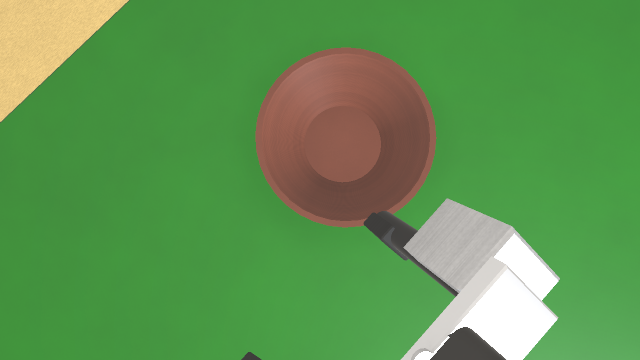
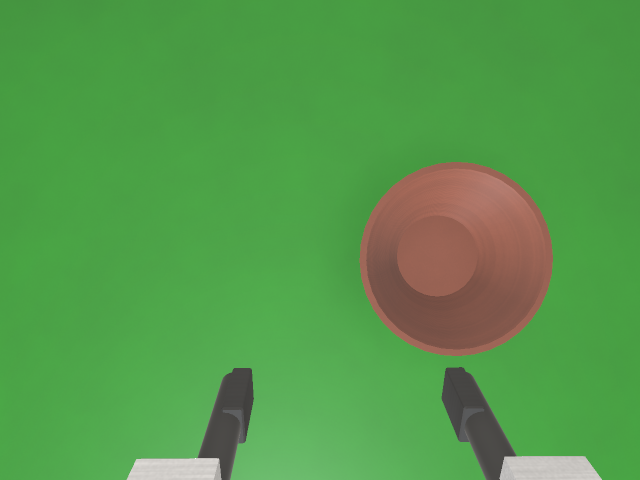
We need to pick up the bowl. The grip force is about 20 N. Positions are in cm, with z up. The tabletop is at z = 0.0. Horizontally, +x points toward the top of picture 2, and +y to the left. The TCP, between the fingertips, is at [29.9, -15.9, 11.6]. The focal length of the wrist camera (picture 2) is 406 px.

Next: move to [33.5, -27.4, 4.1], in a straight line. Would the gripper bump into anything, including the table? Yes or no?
No
